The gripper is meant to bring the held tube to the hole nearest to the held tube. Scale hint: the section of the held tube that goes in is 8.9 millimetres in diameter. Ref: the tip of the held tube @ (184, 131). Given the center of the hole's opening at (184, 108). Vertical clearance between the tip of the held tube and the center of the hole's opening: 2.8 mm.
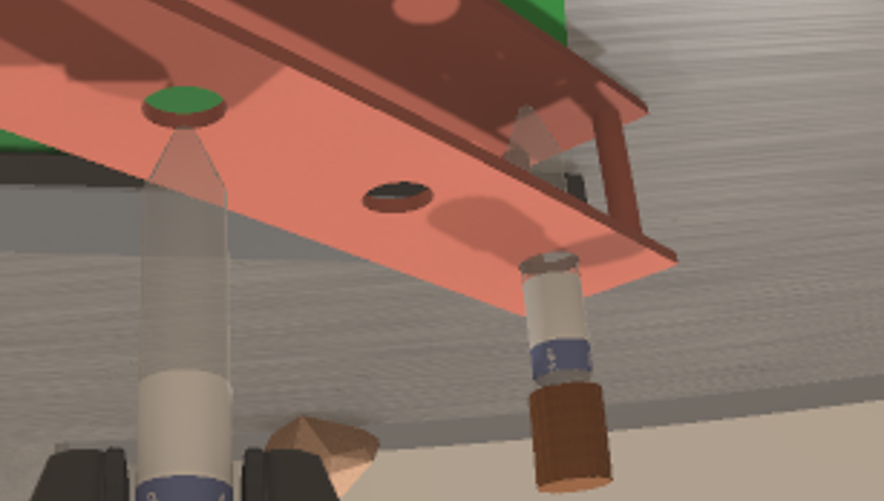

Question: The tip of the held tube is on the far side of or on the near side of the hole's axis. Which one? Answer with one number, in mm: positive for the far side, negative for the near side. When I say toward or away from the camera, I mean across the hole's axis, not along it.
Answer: 0.1
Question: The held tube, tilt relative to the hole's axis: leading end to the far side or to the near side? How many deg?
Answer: far side, 7 degrees
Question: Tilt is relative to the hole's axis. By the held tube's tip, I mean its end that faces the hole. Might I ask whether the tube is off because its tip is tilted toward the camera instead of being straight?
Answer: No
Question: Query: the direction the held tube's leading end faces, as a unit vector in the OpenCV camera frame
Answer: [0.00, -0.86, 0.50]
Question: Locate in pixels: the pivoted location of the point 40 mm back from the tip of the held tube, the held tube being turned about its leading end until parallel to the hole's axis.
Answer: (187, 497)
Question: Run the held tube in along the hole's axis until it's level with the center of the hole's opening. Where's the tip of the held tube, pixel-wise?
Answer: (184, 109)
